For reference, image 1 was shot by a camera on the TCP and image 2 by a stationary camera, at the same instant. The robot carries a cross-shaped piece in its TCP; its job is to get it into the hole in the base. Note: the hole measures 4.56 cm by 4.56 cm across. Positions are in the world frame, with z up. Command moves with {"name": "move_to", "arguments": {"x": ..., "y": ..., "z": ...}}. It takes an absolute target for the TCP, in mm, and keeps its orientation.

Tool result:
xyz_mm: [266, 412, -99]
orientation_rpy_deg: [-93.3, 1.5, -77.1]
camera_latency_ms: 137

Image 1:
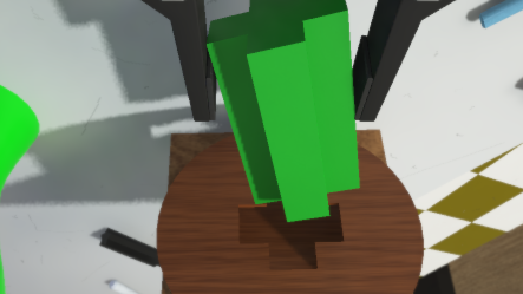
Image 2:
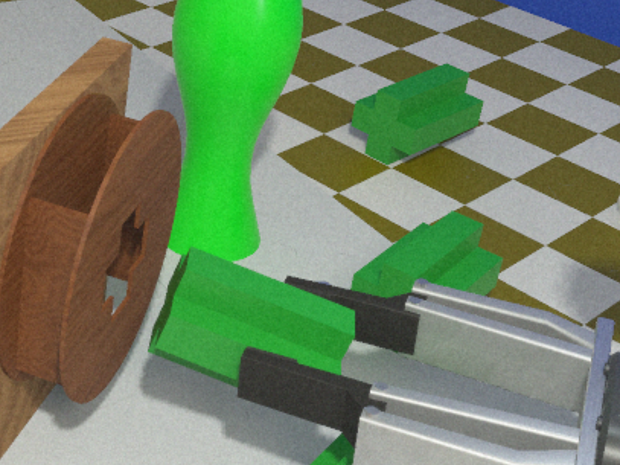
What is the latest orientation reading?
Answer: [-93.3, 1.5, -77.1]

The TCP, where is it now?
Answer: [266, 412, -99]
